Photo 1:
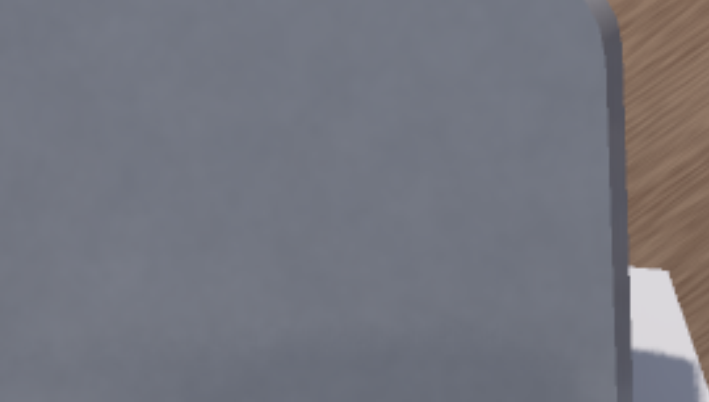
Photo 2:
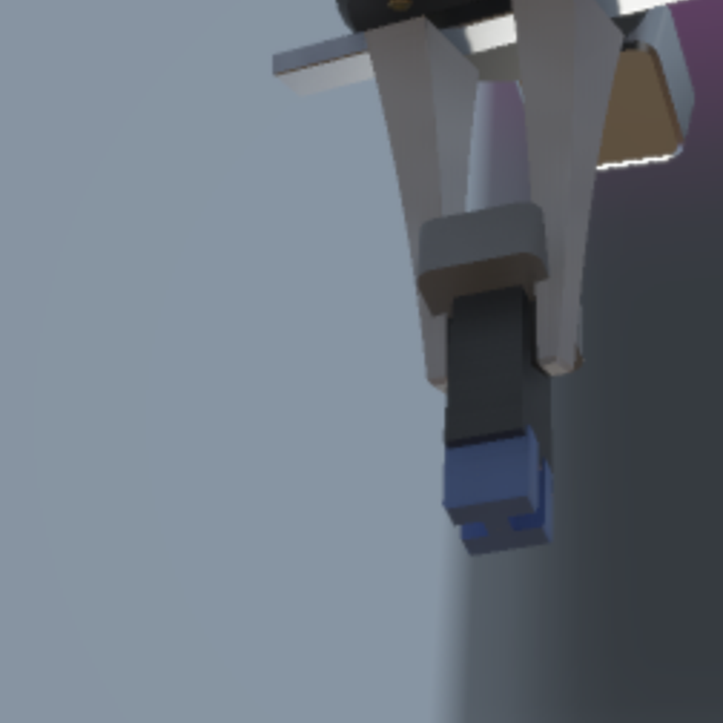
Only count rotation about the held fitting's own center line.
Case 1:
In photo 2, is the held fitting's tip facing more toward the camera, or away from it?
toward

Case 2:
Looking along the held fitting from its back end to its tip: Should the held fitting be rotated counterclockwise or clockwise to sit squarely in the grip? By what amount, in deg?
clockwise, 8°

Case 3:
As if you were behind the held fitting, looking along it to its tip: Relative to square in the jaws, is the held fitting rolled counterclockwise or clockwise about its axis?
counterclockwise
